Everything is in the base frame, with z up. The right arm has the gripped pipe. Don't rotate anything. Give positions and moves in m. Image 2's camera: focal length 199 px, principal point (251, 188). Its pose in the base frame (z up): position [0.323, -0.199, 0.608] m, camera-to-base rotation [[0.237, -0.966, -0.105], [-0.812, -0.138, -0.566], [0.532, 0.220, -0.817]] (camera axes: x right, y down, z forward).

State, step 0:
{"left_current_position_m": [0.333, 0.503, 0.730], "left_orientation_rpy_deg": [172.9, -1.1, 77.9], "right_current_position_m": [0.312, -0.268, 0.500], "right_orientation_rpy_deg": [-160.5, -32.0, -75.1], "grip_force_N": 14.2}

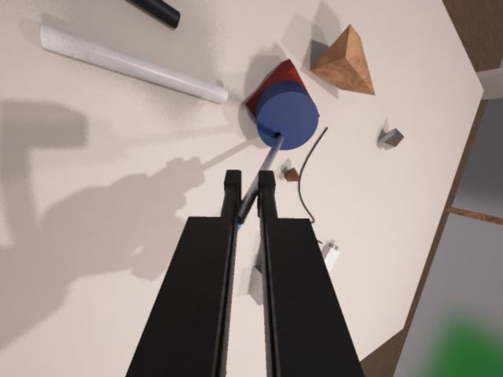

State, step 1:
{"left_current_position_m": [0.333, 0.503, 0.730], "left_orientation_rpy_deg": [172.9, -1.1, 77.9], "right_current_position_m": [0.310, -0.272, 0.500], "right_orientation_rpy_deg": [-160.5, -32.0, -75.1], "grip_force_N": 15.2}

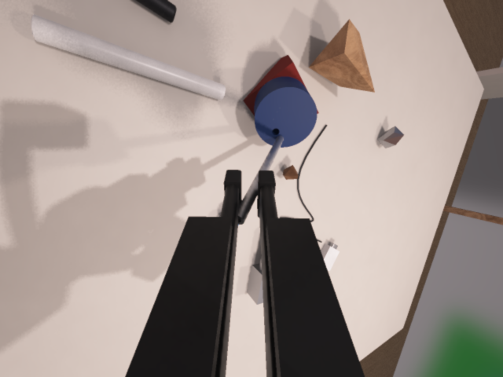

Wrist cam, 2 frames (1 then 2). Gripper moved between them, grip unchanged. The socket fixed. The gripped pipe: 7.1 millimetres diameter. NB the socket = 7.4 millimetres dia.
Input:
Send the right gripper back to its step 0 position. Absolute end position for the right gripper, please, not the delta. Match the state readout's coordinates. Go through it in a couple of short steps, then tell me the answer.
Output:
Now at [0.310, -0.272, 0.500]
Move by [0.002, 0.004, 0.000]
x: 0.310 + 0.002 = 0.312
y: -0.272 + 0.004 = -0.268
z: 0.500 + 0.000 = 0.500
Final answer: [0.312, -0.268, 0.500]
